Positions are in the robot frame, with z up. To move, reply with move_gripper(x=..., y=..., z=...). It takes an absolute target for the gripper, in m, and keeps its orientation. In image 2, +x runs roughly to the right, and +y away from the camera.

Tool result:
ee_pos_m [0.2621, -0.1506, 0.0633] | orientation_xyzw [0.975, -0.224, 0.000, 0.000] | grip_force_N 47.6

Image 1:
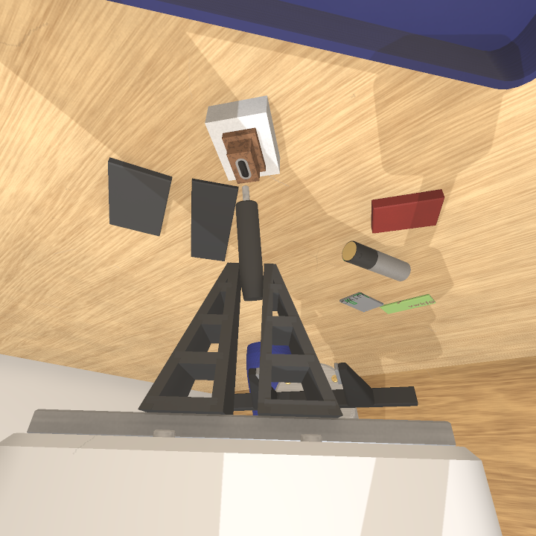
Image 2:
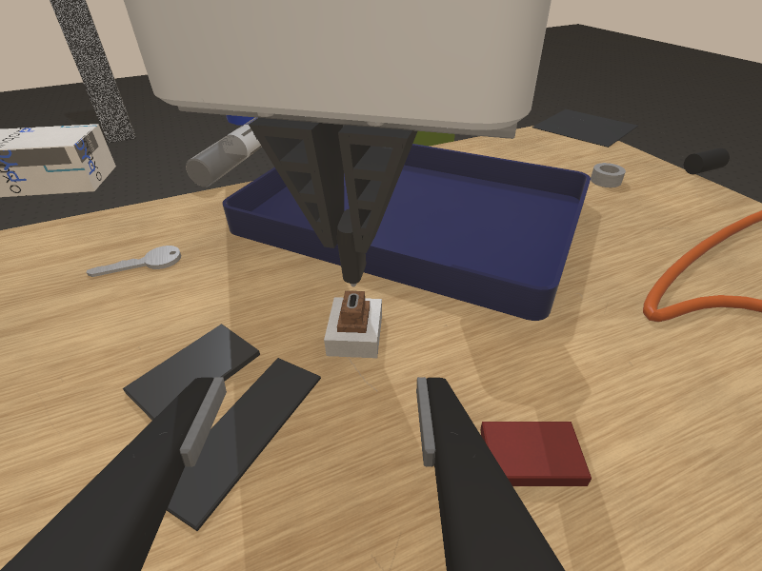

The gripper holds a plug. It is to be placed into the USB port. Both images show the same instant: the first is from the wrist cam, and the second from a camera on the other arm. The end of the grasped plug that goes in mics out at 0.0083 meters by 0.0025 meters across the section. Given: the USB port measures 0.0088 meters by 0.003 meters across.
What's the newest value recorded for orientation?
[0.975, -0.224, 0.000, 0.000]
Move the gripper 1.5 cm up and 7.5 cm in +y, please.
move_gripper(x=0.2621, y=-0.0756, z=0.0783)
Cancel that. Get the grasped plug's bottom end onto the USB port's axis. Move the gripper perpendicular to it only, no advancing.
move_gripper(x=0.2602, y=-0.1507, z=0.0633)
